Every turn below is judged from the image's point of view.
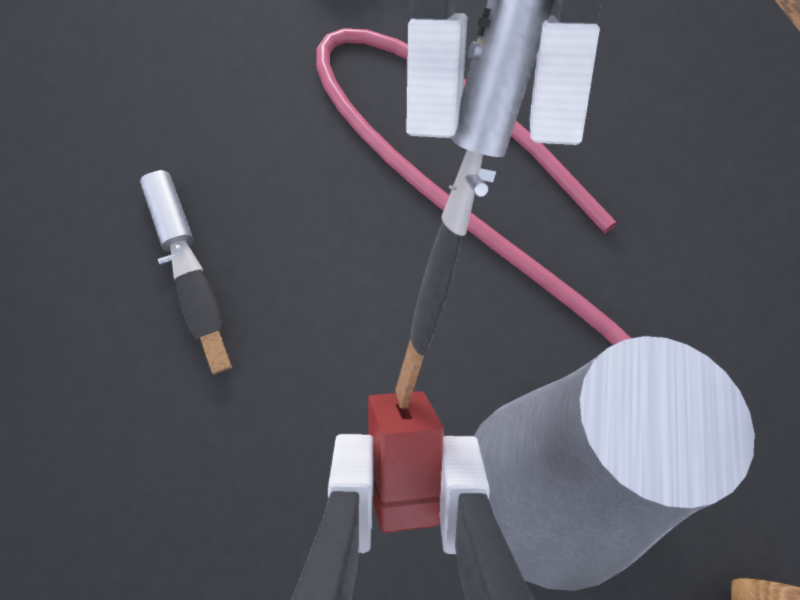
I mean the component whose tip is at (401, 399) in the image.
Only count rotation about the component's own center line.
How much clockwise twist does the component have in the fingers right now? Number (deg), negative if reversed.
-19
